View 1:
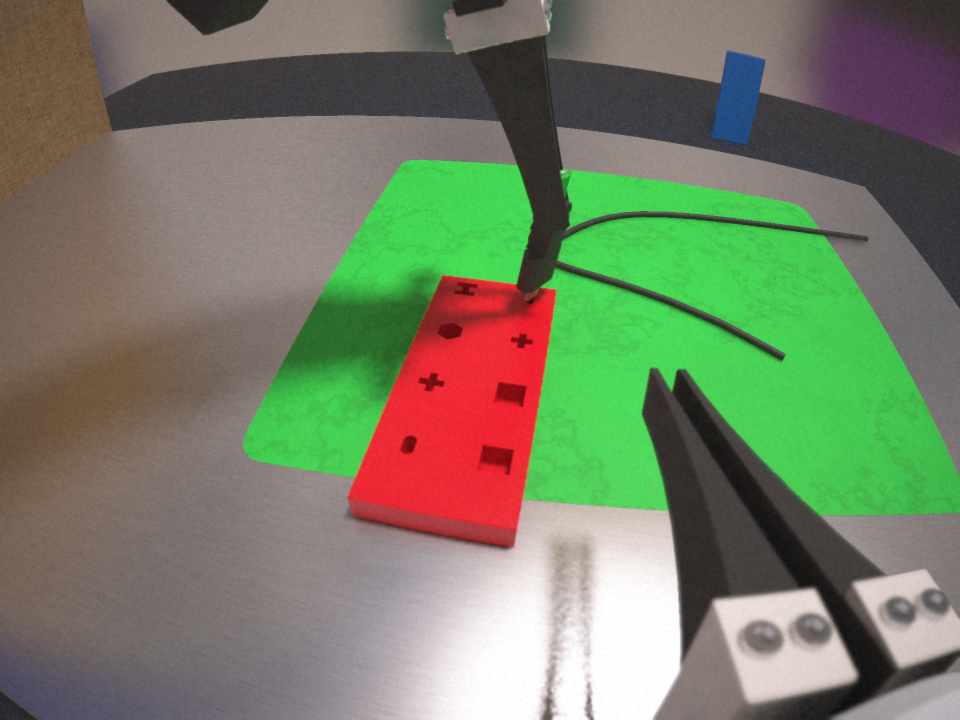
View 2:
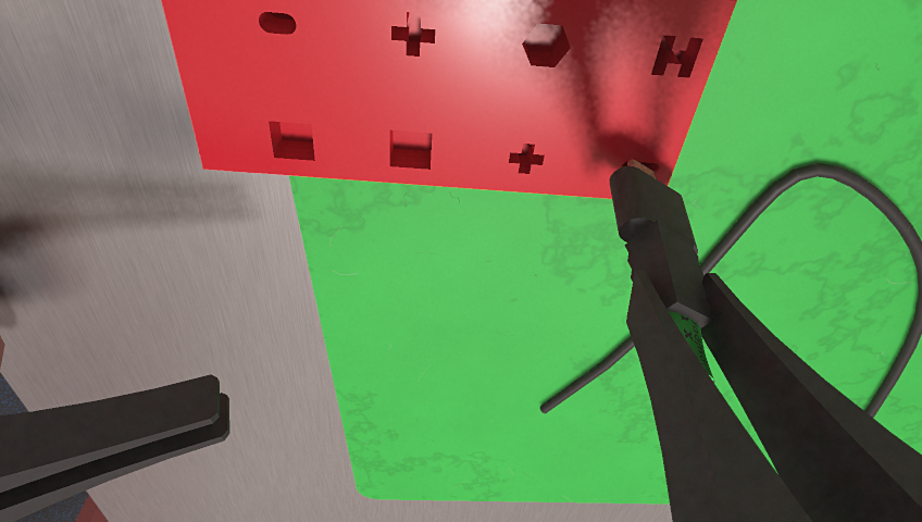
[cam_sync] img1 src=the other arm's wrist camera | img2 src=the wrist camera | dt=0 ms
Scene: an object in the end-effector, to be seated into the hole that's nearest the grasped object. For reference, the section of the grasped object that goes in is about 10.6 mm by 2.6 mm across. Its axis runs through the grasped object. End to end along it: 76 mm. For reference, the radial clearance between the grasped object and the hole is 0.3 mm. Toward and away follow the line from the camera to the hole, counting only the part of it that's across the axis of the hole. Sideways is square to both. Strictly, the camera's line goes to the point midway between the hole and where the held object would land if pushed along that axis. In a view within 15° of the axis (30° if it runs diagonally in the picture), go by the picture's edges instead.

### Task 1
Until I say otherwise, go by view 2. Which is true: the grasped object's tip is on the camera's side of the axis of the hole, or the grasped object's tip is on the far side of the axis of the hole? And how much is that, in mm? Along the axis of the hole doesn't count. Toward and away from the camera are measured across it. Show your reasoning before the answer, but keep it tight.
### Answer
View 2: tip at x=640, y=167, hole at x=640, y=167
View 1: tip at x=530, y=296, hole at x=531, y=297
Let g be the gap along the axis, d the offset away from view 2's camera, and s the offset to the right in view 2
s ≈ 0.1 mm
In view 2 it looks 0.1 mm out along the axis: 0.58 g + 0.81 d = 0.1
In view 1 it looks -0.2 mm across the axis (right is positive): 0.87 d - 0.49 s = -0.2
Solving: g = 0.4 mm, d = -0.2 mm
So: 0.2 mm to the camera's side

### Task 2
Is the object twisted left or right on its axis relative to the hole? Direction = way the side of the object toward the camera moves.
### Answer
Right

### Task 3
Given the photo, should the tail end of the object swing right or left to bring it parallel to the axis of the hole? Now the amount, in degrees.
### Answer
5° right

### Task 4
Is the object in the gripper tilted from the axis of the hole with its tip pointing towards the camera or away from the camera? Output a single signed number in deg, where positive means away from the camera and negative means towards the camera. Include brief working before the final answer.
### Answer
If it were straight, the object would be seen about 36° from end-on
It's seen about 42° from end-on
Its tail end leans 42 - 36 = 6° away from the camera, so its tip points towards the camera
So: -6

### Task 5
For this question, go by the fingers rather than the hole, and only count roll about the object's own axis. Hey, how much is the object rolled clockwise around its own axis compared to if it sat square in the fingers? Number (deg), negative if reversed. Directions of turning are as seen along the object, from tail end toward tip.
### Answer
32

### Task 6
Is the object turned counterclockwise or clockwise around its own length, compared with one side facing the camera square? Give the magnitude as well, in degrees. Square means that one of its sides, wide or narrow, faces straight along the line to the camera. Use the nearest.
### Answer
35° counterclockwise
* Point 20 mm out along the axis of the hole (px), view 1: x=533, y=267
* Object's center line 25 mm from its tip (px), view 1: x=540, y=260
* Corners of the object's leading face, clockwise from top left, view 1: x=523, y=299, x=534, y=291, x=537, y=294, x=527, y=301
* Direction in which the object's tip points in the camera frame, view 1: [-0.14, 0.69, 0.71]
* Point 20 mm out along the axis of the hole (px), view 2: x=654, y=204
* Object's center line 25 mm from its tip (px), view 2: x=654, y=223
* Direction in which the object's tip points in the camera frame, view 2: [0.04, -0.76, 0.65]
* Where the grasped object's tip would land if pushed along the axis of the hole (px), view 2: x=640, y=166
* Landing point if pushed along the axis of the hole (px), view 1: x=530, y=297

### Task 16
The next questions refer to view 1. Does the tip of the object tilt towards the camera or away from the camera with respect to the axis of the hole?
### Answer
Away

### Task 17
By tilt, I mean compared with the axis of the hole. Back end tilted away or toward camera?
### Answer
toward
